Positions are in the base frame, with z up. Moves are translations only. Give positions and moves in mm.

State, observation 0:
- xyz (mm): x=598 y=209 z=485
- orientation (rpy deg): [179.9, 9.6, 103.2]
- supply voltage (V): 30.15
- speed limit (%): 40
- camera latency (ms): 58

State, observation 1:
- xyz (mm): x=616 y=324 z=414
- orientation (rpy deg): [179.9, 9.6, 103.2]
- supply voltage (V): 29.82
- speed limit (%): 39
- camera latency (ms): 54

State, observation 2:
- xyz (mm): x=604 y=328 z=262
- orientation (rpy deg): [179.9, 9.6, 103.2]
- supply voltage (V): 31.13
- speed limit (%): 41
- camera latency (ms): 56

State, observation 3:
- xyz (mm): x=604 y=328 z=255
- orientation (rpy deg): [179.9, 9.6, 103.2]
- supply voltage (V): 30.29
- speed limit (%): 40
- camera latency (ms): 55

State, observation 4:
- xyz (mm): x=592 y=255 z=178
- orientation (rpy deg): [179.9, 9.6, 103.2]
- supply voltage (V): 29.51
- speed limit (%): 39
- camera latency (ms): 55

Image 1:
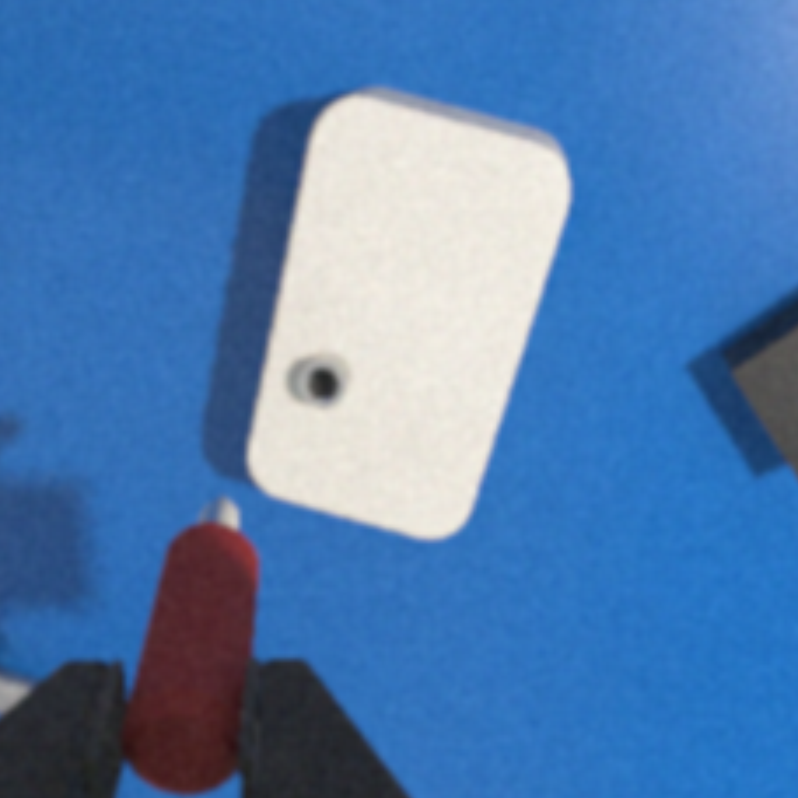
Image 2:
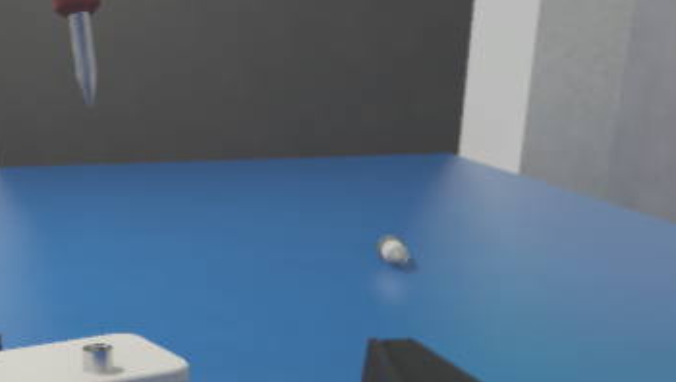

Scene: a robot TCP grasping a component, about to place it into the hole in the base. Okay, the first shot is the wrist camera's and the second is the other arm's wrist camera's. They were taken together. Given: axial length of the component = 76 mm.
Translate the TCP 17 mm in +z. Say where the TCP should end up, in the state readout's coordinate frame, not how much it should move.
x=592 y=255 z=195
